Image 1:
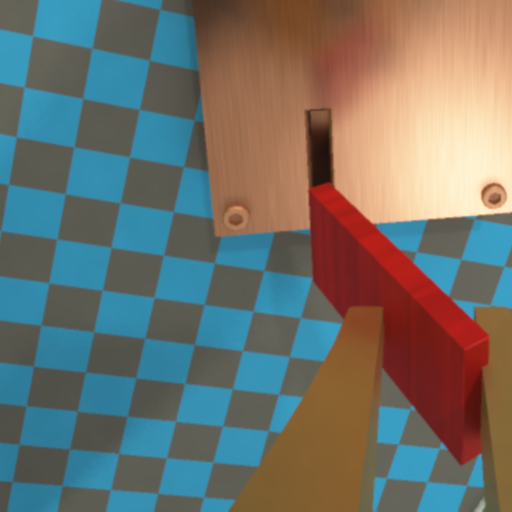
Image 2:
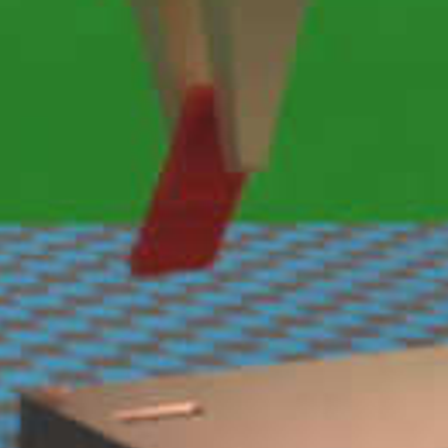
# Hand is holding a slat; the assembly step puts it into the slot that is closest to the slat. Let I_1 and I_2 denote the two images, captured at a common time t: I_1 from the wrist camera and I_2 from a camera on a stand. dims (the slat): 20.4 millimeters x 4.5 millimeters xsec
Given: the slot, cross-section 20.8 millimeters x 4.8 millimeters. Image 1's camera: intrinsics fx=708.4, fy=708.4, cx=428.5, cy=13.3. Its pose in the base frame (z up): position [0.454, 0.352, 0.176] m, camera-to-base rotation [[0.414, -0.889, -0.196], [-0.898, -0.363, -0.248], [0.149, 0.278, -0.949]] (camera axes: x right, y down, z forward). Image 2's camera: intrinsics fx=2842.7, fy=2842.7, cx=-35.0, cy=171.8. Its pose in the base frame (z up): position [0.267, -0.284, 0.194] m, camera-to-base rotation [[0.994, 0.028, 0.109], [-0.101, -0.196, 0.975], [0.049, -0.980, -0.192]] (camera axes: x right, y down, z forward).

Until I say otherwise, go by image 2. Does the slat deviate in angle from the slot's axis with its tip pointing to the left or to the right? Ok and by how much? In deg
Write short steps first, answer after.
Tip at [168, 268]
30 mm back along its center line: [209, 159]
If it were straight, that would be at [177, 135]
The difference has a component of 33.3 px to the right
At about 4.61 px/mm, that's 33.3 / 4.61 = 7.2 mm
Its rear end leans asin(7.2 / 30) = 14° that way, so its tip points to the left
=> 14° left
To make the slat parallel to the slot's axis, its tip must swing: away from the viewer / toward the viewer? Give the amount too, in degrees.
22° toward
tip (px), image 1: [320, 231]
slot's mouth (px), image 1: [319, 151]
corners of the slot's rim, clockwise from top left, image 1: [307, 112], [328, 111], [331, 189], [311, 191]
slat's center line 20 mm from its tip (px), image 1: [372, 288]
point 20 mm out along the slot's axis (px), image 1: [320, 195]
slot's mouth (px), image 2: [159, 413]
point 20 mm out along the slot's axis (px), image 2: [165, 326]
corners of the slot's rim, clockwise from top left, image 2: [115, 415], [191, 406], [204, 411], [127, 421]
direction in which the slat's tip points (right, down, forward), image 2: [-0.25, 0.80, 0.54]
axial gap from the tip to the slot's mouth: 33.3 mm
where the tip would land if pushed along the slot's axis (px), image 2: [159, 413]
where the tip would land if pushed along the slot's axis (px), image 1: [319, 152]
